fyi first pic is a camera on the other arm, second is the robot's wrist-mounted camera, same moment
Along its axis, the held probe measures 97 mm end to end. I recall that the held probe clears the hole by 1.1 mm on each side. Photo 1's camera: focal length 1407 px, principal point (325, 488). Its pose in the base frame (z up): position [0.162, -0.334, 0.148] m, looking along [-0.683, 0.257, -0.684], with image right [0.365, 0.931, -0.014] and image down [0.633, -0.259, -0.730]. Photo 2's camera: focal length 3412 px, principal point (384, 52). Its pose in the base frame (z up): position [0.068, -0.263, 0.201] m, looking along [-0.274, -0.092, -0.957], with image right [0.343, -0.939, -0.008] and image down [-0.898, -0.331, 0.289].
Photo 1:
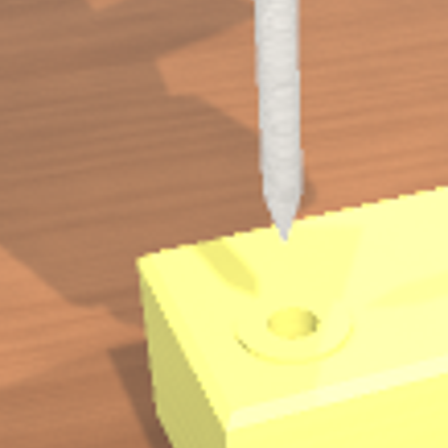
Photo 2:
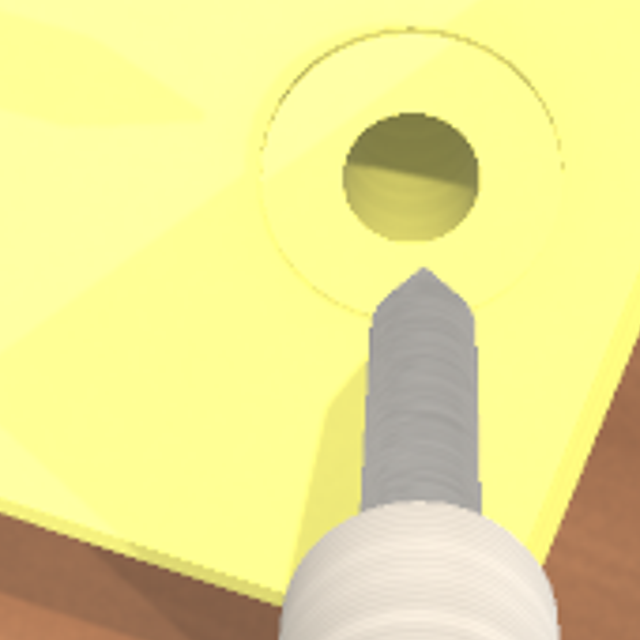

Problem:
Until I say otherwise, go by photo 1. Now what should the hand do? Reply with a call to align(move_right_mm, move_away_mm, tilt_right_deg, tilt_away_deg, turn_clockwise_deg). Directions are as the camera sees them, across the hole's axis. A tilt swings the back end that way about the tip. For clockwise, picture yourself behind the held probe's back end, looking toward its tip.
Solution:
align(0.8, 0.0, 0, -1, 0)
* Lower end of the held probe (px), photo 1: (284, 241)
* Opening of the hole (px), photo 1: (293, 323)
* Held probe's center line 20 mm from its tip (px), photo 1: (279, 99)
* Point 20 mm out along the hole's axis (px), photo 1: (288, 195)
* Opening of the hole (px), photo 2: (411, 178)
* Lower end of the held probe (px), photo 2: (423, 274)
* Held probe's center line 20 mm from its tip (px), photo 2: (421, 439)
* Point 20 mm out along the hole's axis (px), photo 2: (411, 317)
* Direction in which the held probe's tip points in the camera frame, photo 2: [0.02, -0.29, 0.96]
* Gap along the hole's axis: 13 mm
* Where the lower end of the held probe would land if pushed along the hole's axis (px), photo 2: (423, 186)
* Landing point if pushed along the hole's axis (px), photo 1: (287, 323)
